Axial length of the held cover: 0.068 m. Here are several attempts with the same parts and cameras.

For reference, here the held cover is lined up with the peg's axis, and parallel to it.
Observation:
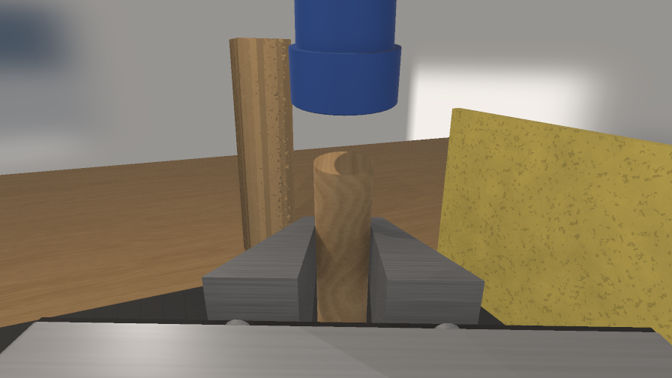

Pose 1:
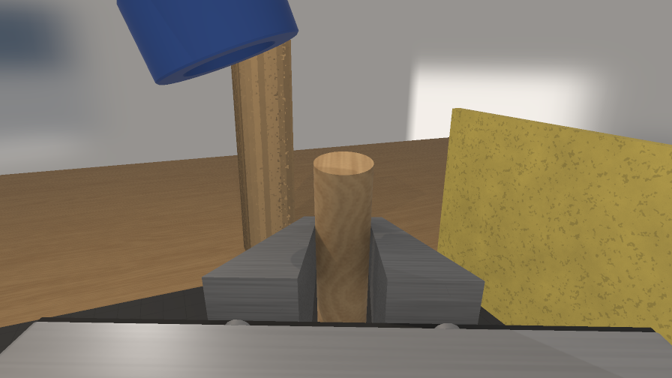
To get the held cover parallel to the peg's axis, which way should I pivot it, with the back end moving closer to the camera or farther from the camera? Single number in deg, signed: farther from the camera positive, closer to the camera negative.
-11

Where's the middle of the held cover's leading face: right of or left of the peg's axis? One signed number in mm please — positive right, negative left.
-22

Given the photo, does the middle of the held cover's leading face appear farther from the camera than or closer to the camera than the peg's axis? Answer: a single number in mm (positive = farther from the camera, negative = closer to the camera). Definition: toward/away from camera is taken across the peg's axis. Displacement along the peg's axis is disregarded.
-21
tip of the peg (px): (343, 162)

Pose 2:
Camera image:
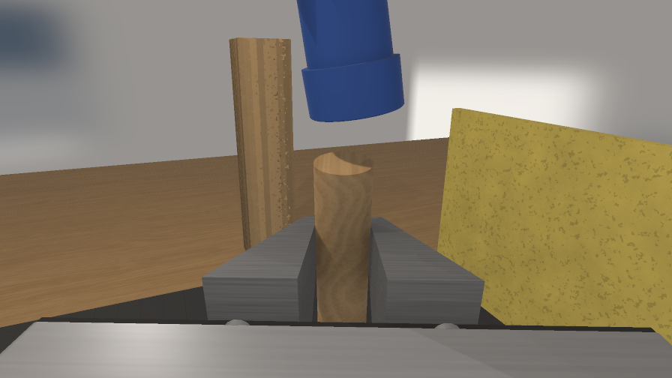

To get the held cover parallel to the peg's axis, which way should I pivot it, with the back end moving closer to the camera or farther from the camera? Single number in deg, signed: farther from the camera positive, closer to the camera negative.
-5

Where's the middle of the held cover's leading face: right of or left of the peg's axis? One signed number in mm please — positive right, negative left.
3

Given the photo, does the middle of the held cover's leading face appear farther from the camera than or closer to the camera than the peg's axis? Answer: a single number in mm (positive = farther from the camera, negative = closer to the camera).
10
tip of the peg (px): (343, 162)

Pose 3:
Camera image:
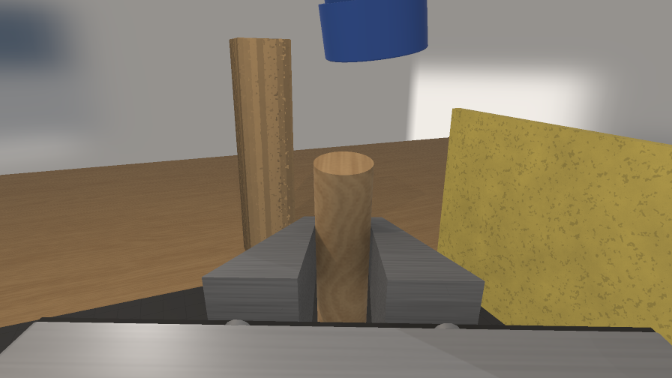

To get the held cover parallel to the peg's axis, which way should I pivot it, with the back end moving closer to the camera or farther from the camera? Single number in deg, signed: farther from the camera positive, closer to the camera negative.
0

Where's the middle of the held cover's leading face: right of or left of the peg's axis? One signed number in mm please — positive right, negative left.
7

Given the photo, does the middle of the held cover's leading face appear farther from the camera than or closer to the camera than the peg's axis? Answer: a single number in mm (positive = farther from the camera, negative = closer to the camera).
9
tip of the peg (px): (343, 162)
